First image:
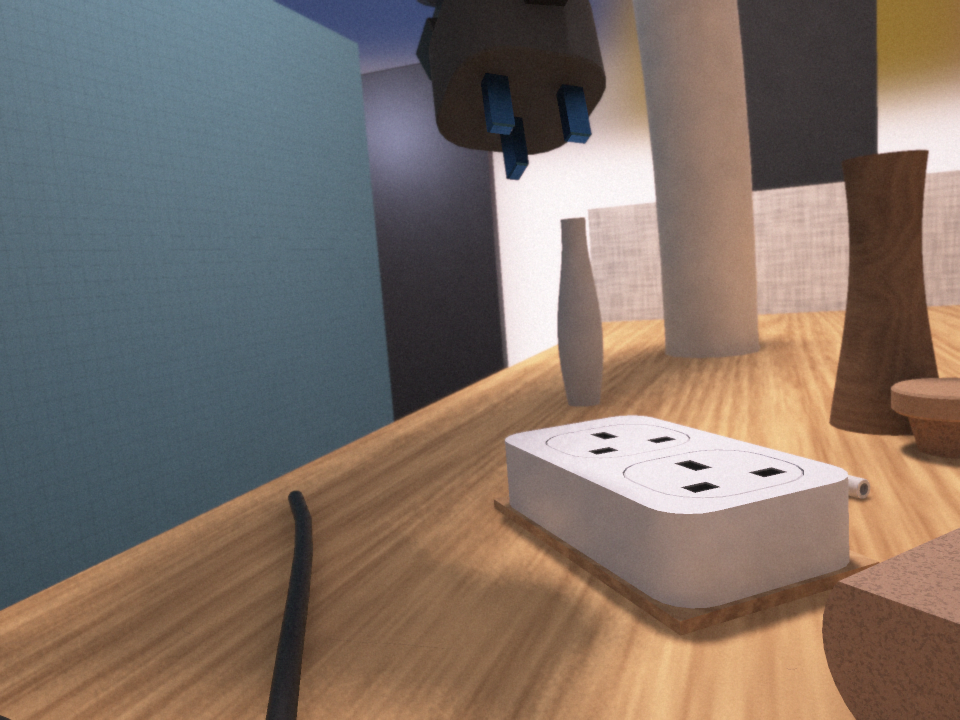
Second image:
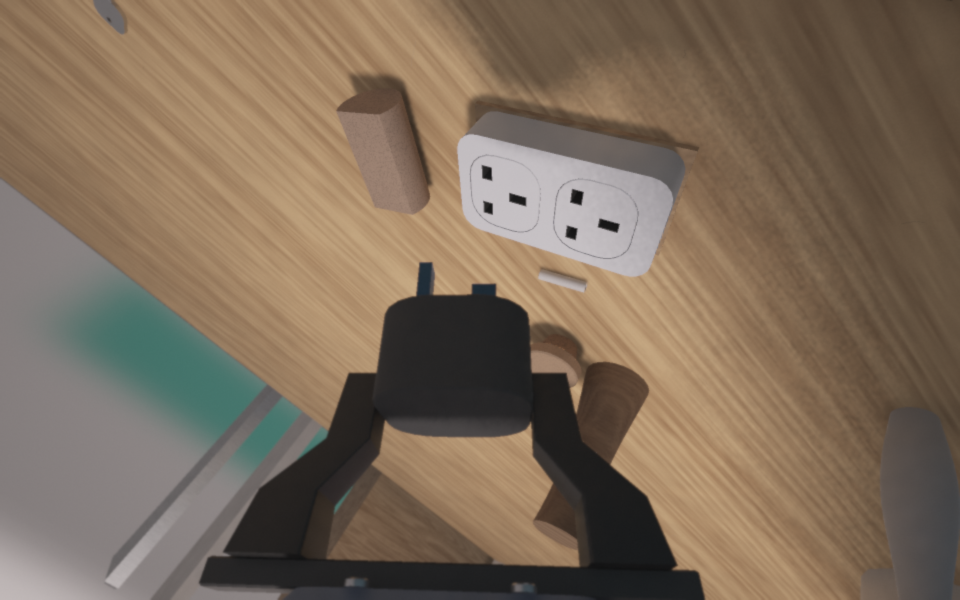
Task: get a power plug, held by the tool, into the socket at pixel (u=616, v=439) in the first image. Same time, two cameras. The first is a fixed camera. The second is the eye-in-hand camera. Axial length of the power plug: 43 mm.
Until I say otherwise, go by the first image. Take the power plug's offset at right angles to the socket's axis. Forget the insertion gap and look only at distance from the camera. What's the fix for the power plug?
Move it away from the camera.
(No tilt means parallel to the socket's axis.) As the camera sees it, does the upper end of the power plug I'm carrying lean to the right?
No
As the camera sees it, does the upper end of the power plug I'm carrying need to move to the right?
Yes
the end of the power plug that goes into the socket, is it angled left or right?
right
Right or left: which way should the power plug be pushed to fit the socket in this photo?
It should be pushed to the right.
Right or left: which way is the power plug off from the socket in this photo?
It's off to the left.
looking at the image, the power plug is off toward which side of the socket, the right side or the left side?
the left side
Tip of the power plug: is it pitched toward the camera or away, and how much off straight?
Toward, 27°
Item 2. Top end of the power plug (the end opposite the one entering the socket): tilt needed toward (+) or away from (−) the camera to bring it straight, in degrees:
27°
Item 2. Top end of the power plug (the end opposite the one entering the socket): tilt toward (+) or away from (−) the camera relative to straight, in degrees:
-27°
